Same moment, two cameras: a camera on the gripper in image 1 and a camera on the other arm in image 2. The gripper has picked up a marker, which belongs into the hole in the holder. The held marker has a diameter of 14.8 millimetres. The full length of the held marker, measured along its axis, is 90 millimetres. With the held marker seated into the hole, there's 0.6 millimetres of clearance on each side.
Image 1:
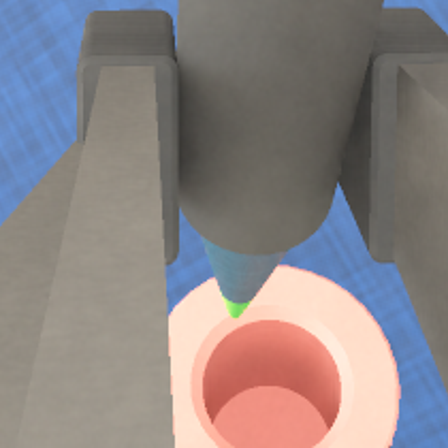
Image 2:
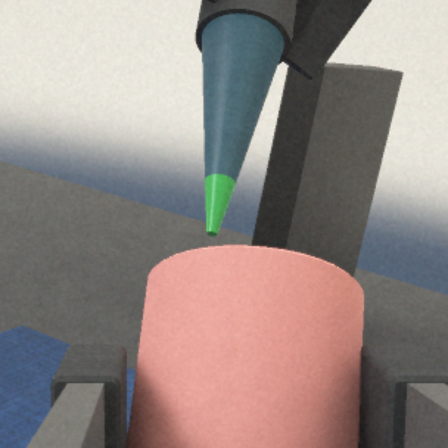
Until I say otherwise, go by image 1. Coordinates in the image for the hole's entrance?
[271, 383]

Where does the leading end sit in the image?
[235, 312]

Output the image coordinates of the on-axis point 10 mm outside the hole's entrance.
[272, 354]

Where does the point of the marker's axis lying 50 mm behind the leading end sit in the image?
[266, 88]

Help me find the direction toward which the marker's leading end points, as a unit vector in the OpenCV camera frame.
[0.00, 0.59, 0.81]

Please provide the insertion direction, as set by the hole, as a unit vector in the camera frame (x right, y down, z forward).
[0.06, 0.59, 0.81]

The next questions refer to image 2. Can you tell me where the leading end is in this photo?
[211, 234]

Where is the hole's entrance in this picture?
[254, 289]

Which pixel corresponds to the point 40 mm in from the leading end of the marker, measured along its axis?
[247, 9]

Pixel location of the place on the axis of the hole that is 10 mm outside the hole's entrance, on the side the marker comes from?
[260, 222]

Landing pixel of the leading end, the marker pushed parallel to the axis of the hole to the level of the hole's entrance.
[206, 289]

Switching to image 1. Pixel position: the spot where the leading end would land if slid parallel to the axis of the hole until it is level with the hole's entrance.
[235, 338]

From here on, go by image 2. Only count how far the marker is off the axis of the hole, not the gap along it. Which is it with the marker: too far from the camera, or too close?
Too far from the camera, 1.4 mm.

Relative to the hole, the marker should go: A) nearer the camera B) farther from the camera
A

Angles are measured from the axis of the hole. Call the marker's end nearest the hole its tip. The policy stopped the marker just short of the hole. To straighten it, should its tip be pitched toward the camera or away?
Its tip should be pitched away from the camera.

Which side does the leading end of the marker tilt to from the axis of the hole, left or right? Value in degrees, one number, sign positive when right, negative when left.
-3

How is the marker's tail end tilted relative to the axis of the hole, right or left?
right

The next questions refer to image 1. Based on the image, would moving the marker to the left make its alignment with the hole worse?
Yes
